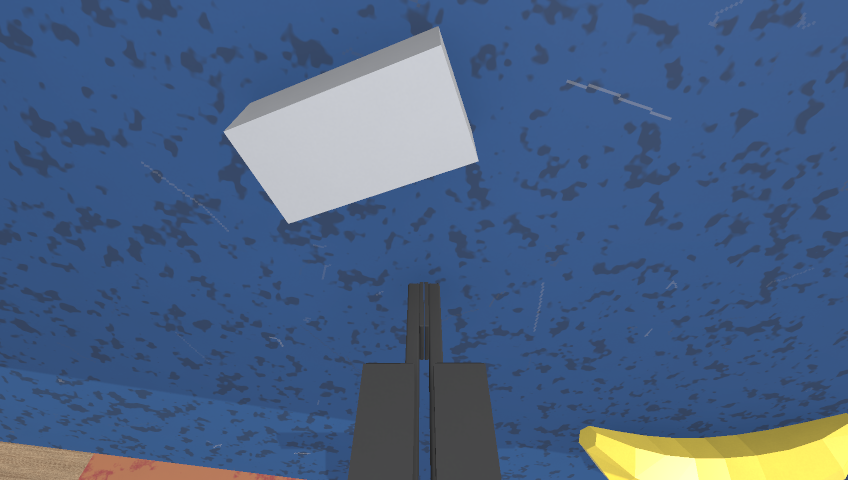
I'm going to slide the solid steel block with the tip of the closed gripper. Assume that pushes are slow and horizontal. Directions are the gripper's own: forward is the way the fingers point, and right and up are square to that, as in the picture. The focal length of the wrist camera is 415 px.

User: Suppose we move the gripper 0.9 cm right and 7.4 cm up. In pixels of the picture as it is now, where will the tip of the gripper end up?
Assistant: [457, 93]

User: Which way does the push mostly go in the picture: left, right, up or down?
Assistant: up

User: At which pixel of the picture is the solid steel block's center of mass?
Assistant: [358, 130]

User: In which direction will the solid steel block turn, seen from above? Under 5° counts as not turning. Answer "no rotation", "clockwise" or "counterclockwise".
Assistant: counterclockwise

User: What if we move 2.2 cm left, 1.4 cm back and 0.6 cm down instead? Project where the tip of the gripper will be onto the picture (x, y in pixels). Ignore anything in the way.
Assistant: [360, 341]
